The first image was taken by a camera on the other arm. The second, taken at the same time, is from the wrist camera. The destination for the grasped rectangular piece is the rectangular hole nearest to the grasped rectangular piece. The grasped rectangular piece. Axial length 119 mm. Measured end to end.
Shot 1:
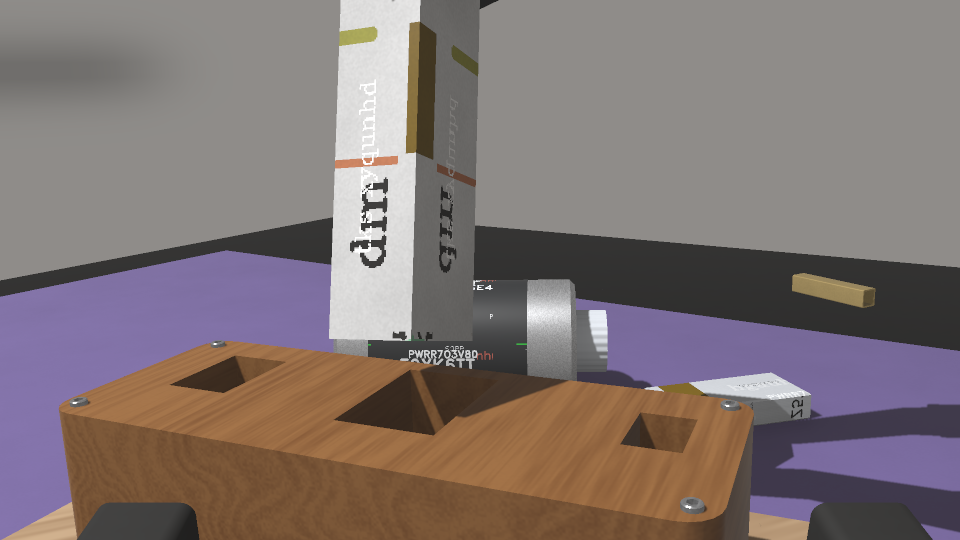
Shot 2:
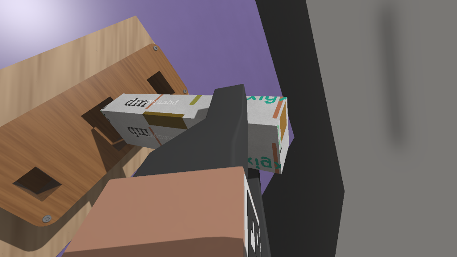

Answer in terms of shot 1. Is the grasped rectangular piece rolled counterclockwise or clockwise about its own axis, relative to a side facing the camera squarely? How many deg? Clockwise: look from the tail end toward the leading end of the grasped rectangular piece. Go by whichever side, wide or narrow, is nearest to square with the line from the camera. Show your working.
Across its leading end, its midline runs from (366, 338) to (443, 340)
Square to the camera, that would run from (360, 338) to (448, 340)
So it's rolled about 29° clockwise
So: 29° clockwise
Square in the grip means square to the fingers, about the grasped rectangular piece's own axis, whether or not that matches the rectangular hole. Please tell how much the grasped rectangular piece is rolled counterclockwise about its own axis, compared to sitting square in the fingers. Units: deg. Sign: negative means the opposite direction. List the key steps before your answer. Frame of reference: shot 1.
Across its leading end, its midline runs from (366, 338) to (443, 340)
Square in the fingers, that would run from (366, 338) to (443, 340)
So it's rolled about 0°
So: 0
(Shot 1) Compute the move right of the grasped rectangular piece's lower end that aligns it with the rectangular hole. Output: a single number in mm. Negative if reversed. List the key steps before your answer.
Leading end at (404, 339), rectangular hole at (420, 398)
Gap along the axis ≈ 14.7 mm
Pushed straight in, it lands at (407, 397)
Its miss has a component of 13.4 px left
Scale that way ≈ 4.14 px/mm
Offset = 13.4 / 4.14 = 3.2 mm
So: 3.2
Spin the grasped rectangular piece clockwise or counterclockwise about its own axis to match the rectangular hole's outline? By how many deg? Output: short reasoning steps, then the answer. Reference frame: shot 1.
Across its leading end, its midline runs from (366, 338) to (443, 340)
Matched to the rectangular hole, that would run from (366, 338) to (443, 340)
So it's rolled about 0°
So: 0°
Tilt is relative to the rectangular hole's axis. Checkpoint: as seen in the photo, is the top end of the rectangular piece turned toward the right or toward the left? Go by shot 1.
right
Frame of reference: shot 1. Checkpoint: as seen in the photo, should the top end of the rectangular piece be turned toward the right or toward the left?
left
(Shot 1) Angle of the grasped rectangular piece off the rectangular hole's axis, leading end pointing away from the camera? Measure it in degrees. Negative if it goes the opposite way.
-16
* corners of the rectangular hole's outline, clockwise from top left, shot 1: (333, 419), (410, 369), (498, 380), (433, 435)
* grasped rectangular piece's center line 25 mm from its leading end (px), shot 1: (407, 236)
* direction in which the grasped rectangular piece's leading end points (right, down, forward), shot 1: [-0.02, 1.00, -0.07]
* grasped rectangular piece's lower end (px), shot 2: (125, 119)
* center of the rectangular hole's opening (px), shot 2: (114, 124)
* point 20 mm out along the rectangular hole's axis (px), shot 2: (124, 121)
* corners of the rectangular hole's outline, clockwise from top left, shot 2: (80, 116), (110, 96), (141, 130), (118, 151)
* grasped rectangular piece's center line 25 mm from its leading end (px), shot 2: (148, 121)
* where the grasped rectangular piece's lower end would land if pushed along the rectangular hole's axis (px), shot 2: (117, 121)
